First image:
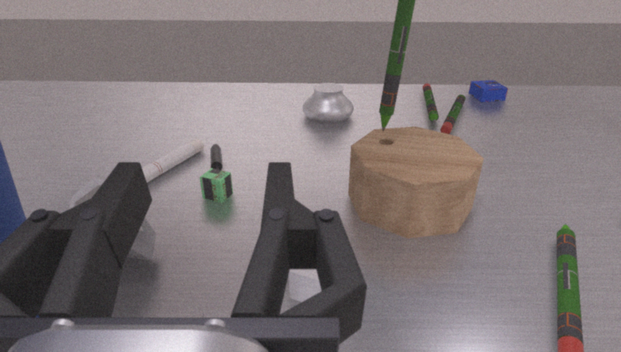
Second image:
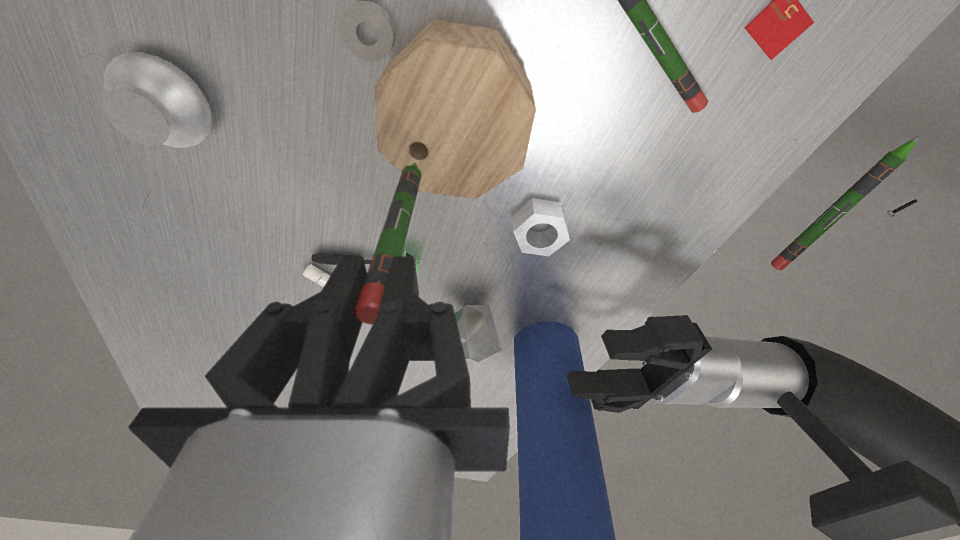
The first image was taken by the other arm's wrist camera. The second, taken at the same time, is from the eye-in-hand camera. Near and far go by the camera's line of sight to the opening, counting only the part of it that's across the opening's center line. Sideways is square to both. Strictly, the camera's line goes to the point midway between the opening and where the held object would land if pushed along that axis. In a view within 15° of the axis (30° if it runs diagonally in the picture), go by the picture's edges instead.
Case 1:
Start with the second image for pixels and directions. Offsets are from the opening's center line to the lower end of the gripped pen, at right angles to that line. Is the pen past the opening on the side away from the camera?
Yes
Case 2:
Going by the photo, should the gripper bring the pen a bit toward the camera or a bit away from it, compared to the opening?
A bit toward the camera, 3.0 mm.
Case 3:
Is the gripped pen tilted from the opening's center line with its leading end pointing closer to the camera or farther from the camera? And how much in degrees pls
5 deg farther
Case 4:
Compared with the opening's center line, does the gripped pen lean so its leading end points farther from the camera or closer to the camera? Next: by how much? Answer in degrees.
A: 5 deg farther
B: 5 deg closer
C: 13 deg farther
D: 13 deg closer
A
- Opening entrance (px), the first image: (385, 141)
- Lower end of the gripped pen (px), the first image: (382, 131)
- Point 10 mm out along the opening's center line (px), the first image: (387, 128)
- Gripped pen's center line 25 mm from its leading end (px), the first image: (388, 99)
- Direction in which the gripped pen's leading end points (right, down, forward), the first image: [-0.08, 0.87, 0.49]
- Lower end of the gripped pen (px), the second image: (415, 163)
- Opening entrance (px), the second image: (418, 152)
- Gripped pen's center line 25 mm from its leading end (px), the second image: (409, 183)
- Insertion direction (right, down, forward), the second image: [0.02, -0.69, 0.72]
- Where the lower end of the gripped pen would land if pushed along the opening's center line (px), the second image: (417, 156)
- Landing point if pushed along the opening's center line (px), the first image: (381, 140)
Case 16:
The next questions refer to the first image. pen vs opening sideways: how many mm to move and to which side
2.9 mm, right
